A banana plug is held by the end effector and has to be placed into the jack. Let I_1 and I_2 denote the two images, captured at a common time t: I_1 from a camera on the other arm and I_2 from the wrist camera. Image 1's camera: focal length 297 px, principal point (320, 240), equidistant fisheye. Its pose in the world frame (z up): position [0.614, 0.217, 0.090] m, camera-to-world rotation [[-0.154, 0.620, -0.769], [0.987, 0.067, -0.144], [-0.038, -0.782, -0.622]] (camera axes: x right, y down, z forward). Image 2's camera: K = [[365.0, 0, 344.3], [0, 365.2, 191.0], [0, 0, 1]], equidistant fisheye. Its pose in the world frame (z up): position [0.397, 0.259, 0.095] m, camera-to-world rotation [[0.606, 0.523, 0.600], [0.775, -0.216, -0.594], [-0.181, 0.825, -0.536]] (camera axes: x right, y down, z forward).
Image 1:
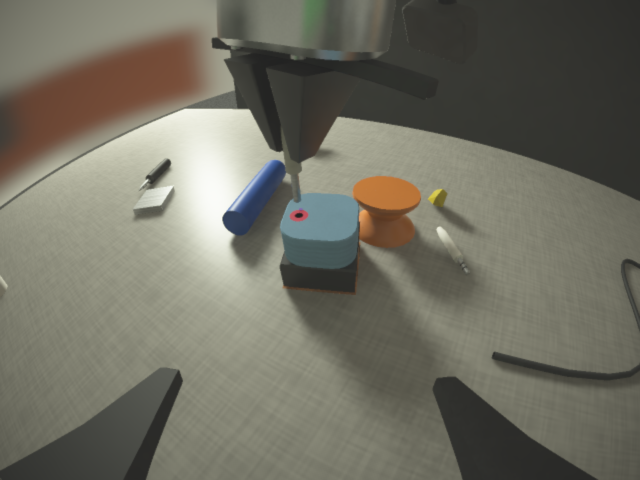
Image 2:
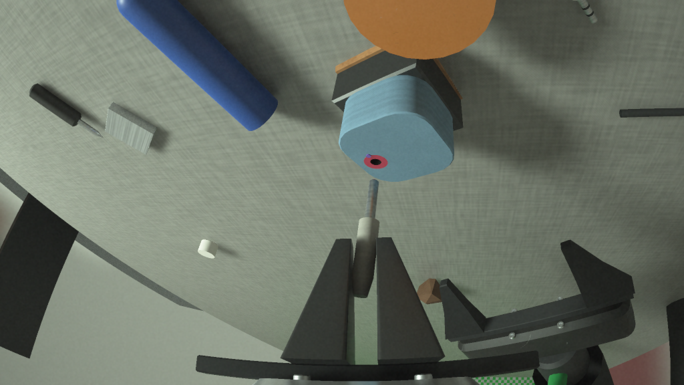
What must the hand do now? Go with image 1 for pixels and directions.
It's lined up and straight, so push it straight in.
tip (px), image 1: (297, 201)
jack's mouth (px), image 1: (298, 215)
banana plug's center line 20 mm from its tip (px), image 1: (293, 166)
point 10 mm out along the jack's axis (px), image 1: (297, 200)
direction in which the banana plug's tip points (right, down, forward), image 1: [0.05, 0.73, 0.68]
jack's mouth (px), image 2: (375, 162)
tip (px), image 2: (374, 181)
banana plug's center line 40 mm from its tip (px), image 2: (362, 278)
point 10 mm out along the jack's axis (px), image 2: (373, 182)
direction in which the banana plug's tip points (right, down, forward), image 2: [0.14, -0.86, 0.49]
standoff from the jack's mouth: 9 mm
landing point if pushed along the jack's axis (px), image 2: (376, 161)
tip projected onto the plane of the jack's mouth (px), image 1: (299, 215)
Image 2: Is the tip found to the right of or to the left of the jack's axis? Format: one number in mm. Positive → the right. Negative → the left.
0
